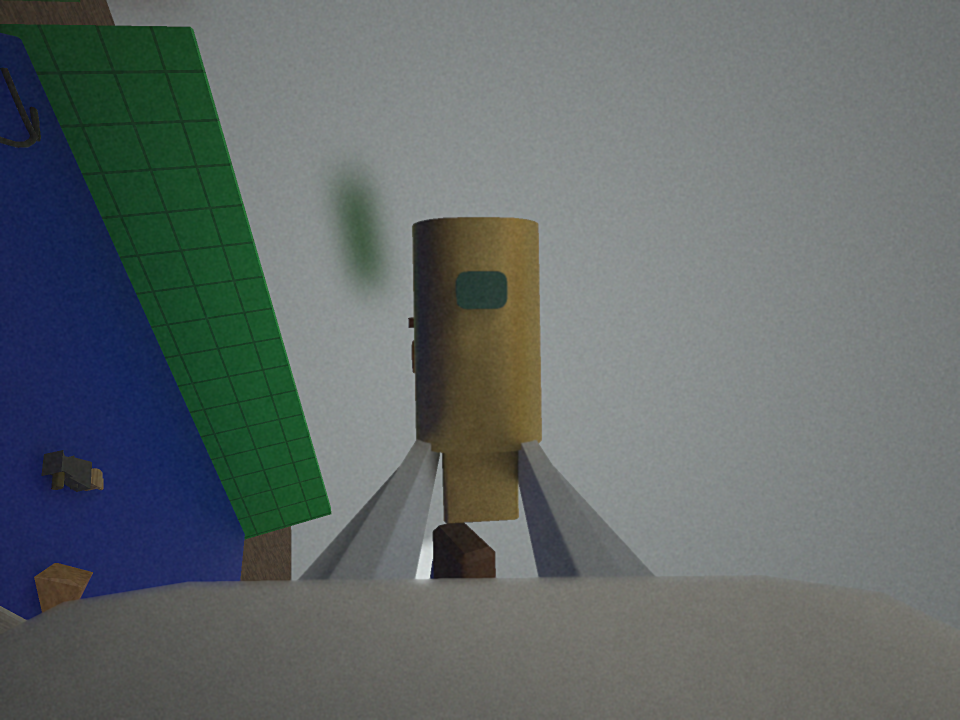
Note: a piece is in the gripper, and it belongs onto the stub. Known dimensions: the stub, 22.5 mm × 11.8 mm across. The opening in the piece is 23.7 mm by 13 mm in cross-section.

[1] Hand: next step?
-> Turn the piece 23.2 degrees anticlockwise, as seen from its rear end. Shift the piece 4.5 mm to the left. Then guide it straight on.
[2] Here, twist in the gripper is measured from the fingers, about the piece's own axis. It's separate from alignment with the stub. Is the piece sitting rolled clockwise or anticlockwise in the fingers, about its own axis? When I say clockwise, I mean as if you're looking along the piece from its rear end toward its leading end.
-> anticlockwise
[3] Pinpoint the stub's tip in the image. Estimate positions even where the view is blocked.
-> (462, 535)
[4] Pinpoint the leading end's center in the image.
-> (477, 497)
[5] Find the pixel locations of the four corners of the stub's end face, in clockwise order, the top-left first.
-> (438, 525), (460, 519), (488, 546), (464, 553)
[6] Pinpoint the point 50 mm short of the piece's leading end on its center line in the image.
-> (474, 328)
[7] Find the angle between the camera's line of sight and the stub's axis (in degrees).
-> 61.9 degrees
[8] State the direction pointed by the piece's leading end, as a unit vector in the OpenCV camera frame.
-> [0.02, 0.99, 0.12]
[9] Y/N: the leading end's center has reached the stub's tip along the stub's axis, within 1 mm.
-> no
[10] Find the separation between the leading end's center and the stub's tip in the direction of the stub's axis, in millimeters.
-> 12.0 mm
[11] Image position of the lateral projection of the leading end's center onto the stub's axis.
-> (462, 497)
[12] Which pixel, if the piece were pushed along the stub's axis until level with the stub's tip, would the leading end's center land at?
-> (477, 535)
